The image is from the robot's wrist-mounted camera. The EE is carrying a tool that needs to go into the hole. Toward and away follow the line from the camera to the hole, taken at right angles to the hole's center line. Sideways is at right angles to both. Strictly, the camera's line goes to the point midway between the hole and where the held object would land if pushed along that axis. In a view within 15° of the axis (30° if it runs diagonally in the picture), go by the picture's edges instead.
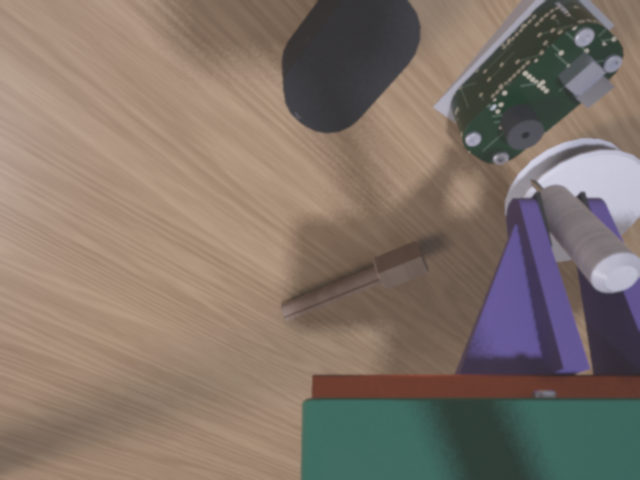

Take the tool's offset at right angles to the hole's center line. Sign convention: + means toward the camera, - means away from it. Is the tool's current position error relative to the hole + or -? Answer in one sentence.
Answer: The error is +.
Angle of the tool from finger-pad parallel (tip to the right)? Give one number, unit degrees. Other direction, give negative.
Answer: 0
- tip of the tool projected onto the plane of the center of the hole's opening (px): (509, 134)
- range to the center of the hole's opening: 18.0 cm
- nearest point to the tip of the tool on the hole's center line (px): (548, 180)
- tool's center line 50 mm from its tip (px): (618, 275)
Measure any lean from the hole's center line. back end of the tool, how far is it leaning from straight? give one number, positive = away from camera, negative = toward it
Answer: -12°
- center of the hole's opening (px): (525, 135)
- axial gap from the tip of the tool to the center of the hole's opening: 24.2 mm
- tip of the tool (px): (530, 179)
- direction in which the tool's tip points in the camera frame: [0.00, -0.52, 0.85]
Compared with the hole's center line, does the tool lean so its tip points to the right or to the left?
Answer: left
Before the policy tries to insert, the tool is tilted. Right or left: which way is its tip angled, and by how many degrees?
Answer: Left, 9 degrees
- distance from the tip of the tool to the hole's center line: 5.6 mm
